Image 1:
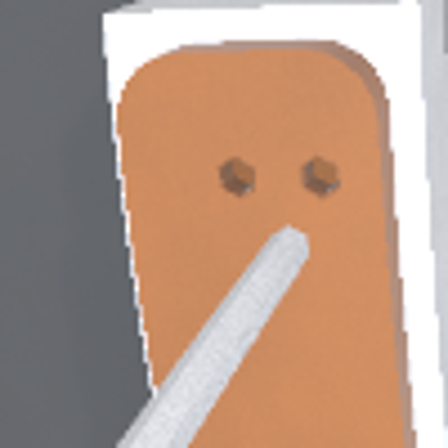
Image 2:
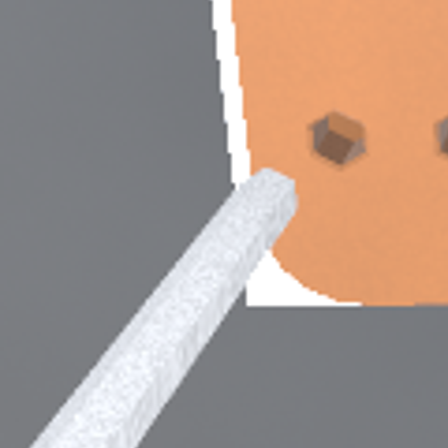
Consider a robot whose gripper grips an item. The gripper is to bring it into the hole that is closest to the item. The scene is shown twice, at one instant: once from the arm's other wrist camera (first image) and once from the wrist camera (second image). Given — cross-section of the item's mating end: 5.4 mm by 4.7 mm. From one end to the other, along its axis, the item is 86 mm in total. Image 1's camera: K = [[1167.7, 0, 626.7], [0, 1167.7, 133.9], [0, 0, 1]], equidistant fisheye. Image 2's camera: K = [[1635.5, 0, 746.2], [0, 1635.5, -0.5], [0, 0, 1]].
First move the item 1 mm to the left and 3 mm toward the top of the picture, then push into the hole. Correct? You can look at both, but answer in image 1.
Not yet. Tilt the item's rear end 2.4° toward the top of the picture, pivoting on its tip. Then make that move, and guide it straight in.
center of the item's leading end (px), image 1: (291, 244)
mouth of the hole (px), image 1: (319, 178)
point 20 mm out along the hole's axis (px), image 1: (280, 221)
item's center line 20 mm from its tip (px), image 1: (246, 309)
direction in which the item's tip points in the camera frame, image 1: [0.00, -0.28, 0.96]
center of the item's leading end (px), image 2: (270, 193)
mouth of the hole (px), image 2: (337, 140)
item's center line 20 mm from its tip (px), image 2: (197, 293)
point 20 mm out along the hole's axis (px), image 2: (285, 228)
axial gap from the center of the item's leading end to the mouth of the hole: 20 mm
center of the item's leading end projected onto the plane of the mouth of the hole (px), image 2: (324, 111)
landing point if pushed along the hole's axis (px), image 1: (327, 199)

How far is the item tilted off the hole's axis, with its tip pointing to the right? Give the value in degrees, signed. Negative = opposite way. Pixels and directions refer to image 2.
0.3
